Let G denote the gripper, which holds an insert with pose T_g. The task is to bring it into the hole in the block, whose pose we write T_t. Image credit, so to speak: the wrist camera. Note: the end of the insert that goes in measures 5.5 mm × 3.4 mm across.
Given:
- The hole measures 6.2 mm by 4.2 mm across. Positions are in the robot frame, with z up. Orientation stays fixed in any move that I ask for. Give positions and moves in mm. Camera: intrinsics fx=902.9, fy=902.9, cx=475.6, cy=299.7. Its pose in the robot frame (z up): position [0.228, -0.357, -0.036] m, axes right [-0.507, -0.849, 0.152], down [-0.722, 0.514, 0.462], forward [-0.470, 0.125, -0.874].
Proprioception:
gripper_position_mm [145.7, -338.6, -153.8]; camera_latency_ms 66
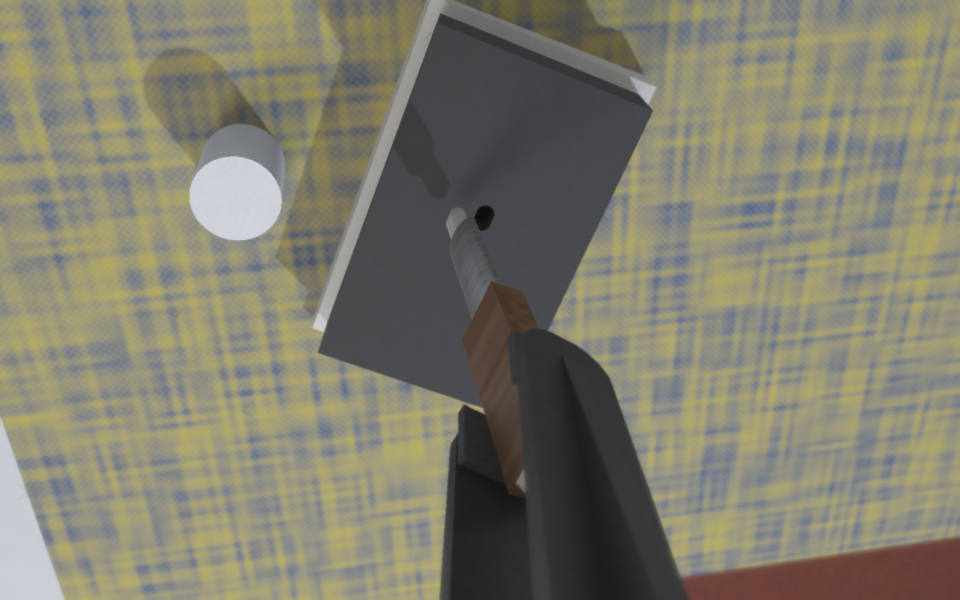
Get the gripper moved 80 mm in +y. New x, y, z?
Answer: [145.7, -258.6, -153.8]
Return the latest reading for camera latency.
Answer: 66 ms
